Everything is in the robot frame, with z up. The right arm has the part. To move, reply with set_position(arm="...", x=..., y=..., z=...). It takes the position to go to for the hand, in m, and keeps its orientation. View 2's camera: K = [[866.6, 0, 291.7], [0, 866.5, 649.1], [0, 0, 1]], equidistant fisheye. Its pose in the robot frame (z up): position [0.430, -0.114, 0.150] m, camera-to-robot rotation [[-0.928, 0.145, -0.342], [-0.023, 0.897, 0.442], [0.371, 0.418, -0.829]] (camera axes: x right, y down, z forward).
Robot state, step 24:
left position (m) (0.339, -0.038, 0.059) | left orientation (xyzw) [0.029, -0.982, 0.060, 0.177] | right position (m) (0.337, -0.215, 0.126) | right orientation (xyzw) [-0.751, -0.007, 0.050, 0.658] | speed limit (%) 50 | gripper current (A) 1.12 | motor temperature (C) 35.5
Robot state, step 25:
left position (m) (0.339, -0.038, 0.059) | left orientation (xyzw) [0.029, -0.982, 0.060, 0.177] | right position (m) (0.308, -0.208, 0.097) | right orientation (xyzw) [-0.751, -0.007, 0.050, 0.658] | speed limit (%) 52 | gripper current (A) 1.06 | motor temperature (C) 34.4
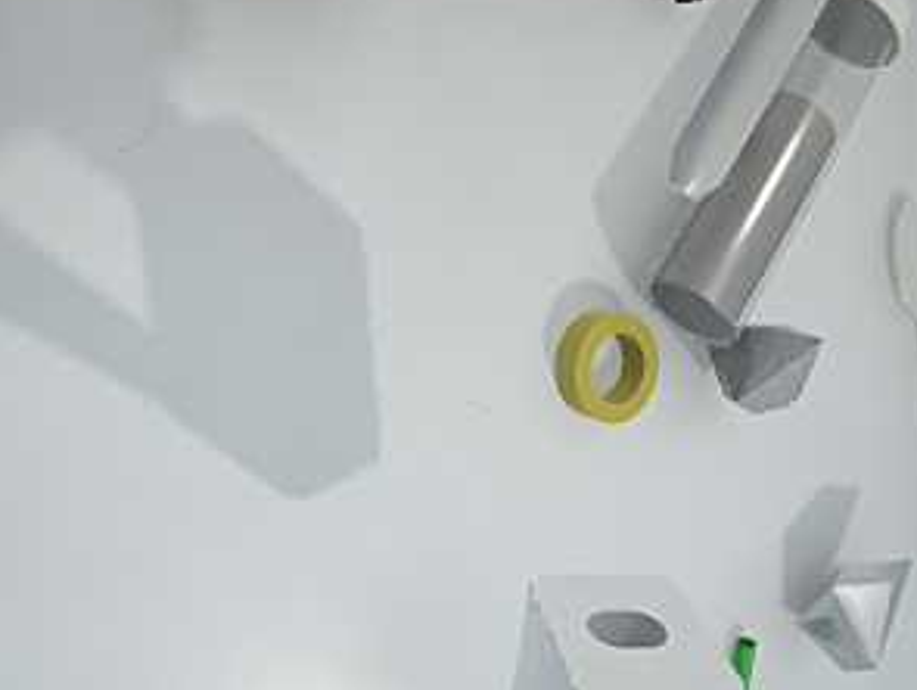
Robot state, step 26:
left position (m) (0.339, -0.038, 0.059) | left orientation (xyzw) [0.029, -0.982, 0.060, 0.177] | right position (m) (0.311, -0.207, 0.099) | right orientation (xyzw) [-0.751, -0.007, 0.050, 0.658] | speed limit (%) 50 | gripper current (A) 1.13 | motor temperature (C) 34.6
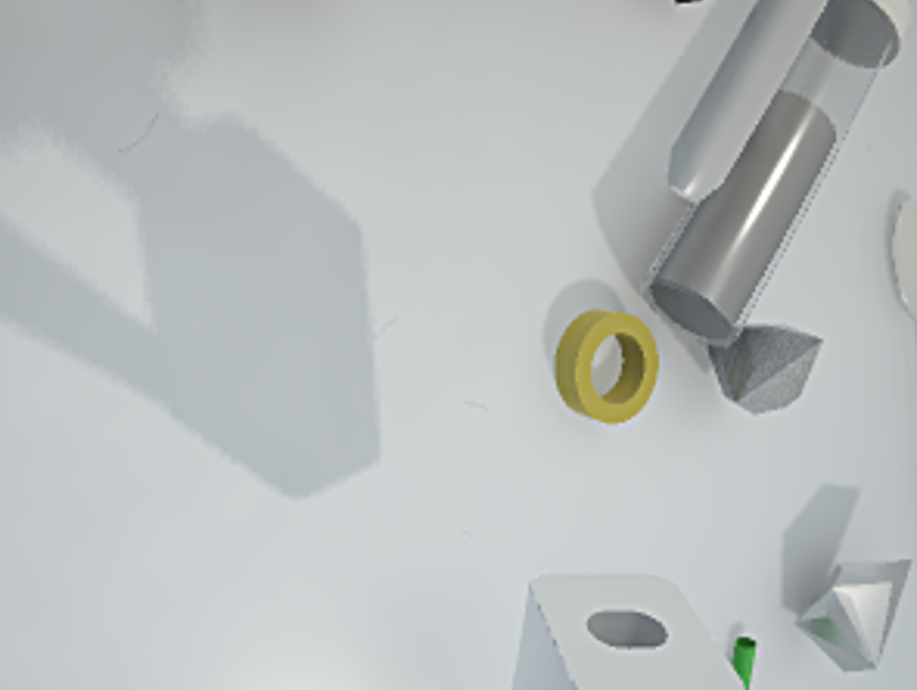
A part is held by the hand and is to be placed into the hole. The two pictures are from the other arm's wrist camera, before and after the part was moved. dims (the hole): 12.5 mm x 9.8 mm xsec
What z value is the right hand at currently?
0.099

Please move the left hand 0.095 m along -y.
set_position(arm="left", x=0.339, y=-0.133, z=0.059)

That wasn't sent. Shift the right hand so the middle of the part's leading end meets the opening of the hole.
set_position(arm="right", x=0.304, y=-0.146, z=0.093)
